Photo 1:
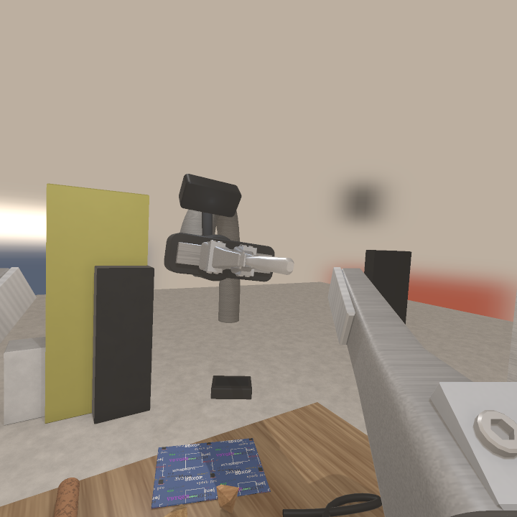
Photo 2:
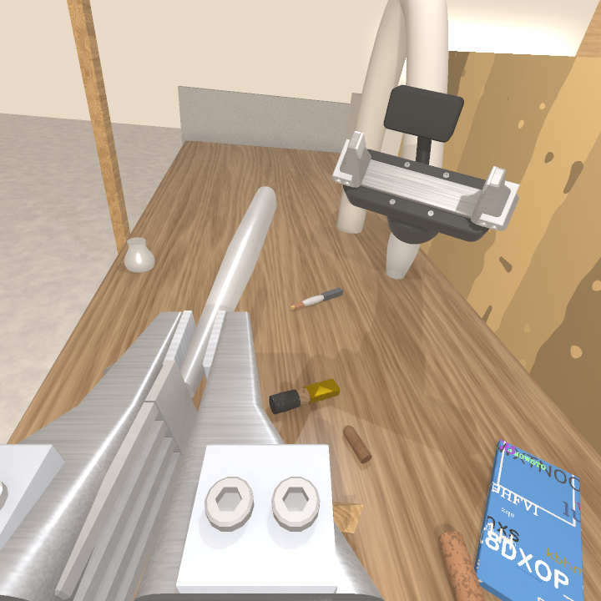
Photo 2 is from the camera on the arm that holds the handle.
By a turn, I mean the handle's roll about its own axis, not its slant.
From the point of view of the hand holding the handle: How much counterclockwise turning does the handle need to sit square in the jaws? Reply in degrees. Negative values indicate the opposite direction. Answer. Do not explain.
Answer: -5.5

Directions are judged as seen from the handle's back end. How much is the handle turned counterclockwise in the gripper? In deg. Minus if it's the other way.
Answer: 5.5

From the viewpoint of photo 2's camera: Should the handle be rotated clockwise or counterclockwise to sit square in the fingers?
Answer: clockwise

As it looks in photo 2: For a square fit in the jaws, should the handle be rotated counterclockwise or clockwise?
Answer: clockwise
